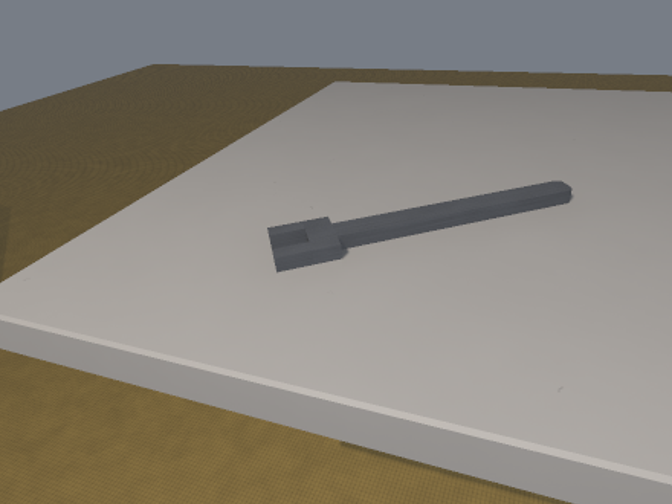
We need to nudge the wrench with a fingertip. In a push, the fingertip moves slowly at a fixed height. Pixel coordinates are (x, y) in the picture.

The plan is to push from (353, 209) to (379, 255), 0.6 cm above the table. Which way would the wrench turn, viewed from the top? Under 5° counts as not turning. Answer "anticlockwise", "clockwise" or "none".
anticlockwise
